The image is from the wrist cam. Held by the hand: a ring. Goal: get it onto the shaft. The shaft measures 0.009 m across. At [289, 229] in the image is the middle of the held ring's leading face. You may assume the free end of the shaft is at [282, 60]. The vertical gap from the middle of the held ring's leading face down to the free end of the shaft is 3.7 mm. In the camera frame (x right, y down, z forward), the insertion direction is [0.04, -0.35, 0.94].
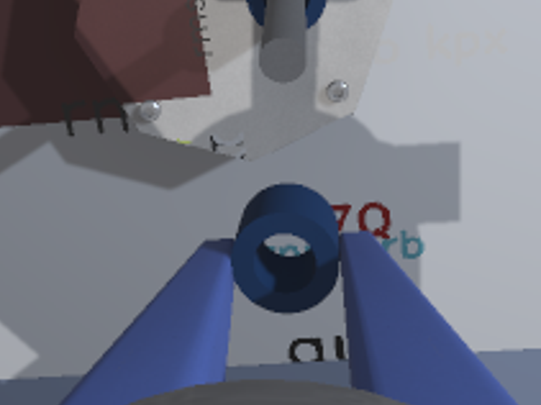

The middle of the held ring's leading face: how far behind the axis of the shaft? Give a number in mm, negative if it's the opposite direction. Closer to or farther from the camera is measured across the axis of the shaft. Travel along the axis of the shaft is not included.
34

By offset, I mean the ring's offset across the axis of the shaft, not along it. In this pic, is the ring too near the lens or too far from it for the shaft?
Too far

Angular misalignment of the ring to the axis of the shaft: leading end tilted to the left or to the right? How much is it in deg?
3 degrees right

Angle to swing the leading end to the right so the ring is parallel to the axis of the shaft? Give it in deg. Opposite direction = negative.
-3

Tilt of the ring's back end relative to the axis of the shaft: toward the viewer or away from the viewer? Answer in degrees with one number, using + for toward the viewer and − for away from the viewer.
9
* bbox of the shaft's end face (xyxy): [258, 37, 307, 82]
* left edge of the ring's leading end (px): [240, 226]
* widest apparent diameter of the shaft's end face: 48 px
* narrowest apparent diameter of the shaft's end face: 45 px
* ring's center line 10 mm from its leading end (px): [286, 252]
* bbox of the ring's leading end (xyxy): [240, 182, 338, 274]
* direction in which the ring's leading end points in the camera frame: [0.08, -0.19, 0.98]
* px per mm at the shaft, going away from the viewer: 5.0
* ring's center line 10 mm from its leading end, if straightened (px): [288, 260]
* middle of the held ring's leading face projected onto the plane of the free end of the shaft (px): [289, 218]
